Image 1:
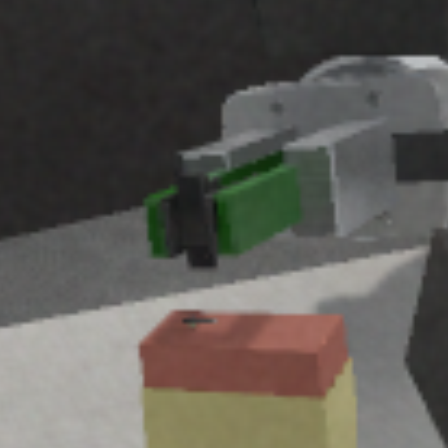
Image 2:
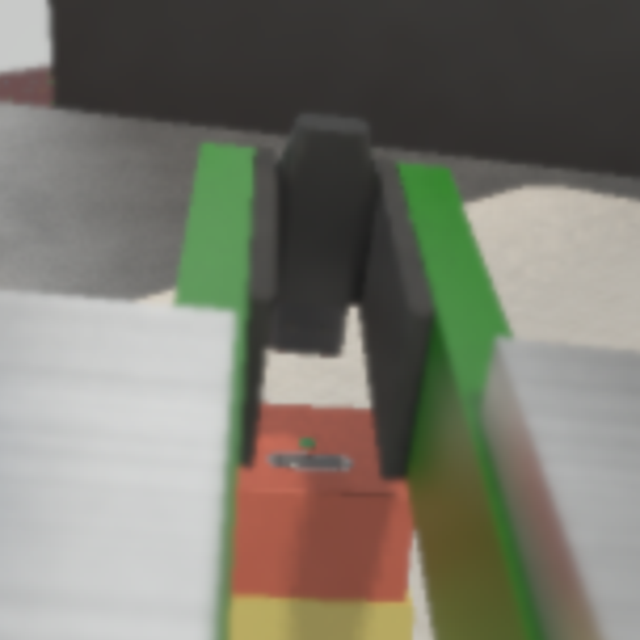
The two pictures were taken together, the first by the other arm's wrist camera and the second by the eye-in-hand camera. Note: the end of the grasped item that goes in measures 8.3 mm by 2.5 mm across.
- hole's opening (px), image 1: (199, 320)
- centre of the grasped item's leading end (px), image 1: (203, 268)
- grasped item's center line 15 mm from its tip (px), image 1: (196, 213)
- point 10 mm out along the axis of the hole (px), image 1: (195, 286)
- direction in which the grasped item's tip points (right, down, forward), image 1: [0.12, 0.98, 0.18]
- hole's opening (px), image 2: (309, 461)
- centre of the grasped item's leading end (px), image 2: (303, 350)
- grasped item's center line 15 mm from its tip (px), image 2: (320, 220)
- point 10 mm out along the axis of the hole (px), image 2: (316, 377)
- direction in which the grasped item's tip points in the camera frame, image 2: [-0.11, 0.92, 0.38]
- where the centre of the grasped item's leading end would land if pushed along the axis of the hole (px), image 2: (294, 472)
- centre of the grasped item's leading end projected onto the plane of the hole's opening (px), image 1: (209, 316)
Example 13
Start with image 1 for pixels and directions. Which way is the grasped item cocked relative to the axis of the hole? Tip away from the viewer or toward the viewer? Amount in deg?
toward, 8°
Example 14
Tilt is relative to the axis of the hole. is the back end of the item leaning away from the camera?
yes
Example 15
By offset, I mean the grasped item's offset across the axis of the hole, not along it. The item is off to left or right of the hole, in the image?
Right
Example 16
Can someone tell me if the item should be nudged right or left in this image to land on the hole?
It should be nudged left.
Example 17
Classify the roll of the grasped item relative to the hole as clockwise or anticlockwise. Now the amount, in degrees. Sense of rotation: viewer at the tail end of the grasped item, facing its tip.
clockwise, 1°
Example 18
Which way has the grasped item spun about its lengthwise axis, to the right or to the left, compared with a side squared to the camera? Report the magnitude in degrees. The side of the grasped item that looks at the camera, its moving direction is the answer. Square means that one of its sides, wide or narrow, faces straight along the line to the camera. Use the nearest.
Hard to tell from this view: probably between 79° left and 14° left. I'd look again from closer, or from another side.
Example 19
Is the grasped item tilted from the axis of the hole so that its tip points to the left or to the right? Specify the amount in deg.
left, 1°
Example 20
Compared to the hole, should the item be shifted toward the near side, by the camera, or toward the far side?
Toward the near side, 2 mm.
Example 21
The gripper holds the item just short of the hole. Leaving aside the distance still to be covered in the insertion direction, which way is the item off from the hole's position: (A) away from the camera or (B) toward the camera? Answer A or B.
A
